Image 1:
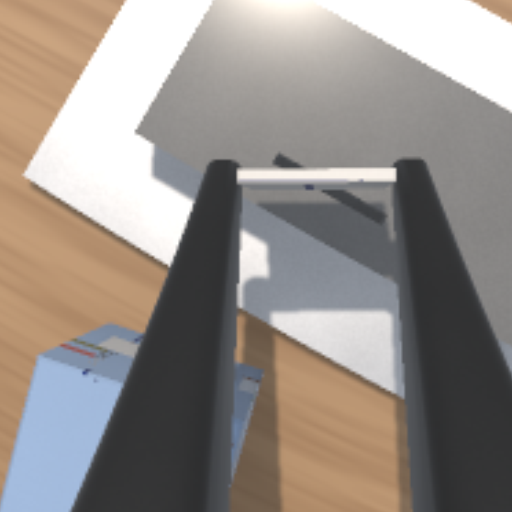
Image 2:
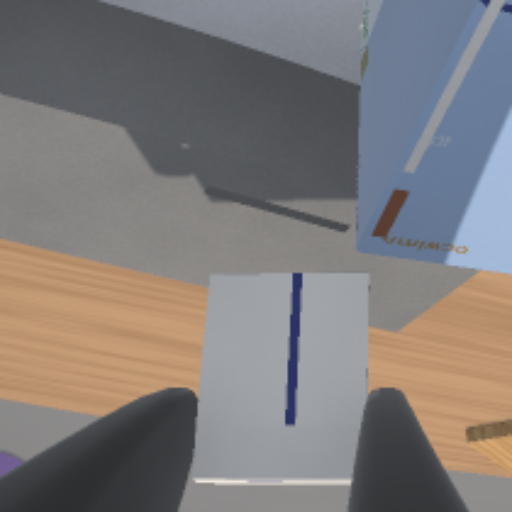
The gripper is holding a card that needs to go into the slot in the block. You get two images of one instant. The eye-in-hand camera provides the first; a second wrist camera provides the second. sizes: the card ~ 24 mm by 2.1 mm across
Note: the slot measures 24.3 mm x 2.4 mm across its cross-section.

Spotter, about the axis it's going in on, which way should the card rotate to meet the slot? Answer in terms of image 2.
Clockwise

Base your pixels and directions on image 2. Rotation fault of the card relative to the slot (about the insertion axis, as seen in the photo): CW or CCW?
CCW

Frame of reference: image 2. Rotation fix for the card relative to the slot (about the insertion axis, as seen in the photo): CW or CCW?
CW

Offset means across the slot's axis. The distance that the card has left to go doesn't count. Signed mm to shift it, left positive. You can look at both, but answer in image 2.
2.4 mm

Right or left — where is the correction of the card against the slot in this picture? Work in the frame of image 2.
Left
